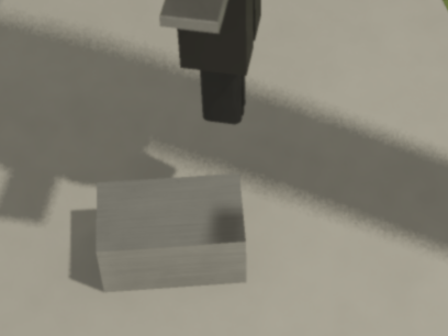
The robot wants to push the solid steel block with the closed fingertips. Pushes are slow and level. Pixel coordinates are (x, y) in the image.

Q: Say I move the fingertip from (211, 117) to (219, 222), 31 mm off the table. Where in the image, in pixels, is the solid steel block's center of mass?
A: (172, 232)

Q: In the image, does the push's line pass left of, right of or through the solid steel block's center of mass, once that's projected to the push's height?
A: Right of it

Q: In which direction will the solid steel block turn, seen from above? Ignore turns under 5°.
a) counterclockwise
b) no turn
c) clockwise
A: c
